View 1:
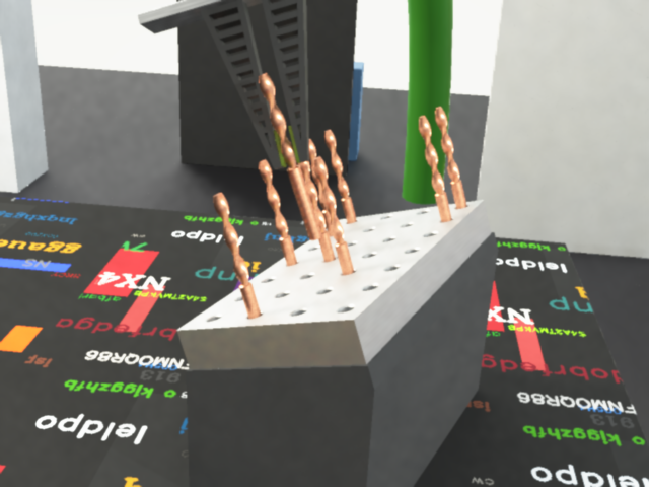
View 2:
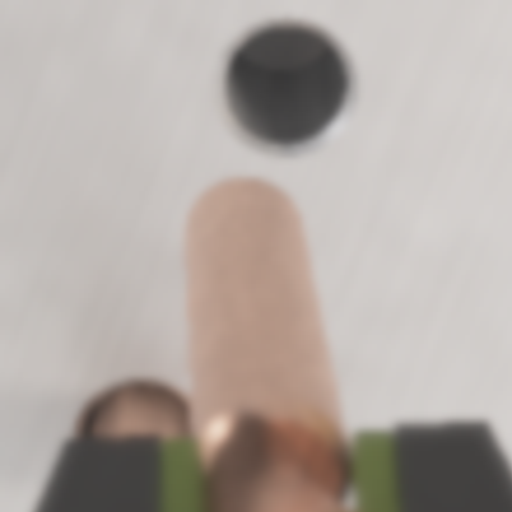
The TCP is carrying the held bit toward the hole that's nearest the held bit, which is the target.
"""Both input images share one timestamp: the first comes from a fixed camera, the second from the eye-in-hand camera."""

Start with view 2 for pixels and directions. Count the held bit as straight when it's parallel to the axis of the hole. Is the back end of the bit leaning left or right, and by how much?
Right, 1.9°
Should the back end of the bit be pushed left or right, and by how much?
Left, 1.9°
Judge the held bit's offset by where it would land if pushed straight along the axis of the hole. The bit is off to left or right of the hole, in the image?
Left
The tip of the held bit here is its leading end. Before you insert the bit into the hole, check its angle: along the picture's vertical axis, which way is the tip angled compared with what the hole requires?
Down
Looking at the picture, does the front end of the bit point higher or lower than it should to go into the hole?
lower
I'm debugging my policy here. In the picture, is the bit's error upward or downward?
Downward
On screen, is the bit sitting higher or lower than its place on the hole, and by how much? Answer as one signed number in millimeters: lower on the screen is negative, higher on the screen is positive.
-1.1 mm
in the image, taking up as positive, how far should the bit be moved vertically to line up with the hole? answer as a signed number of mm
+1.1 mm
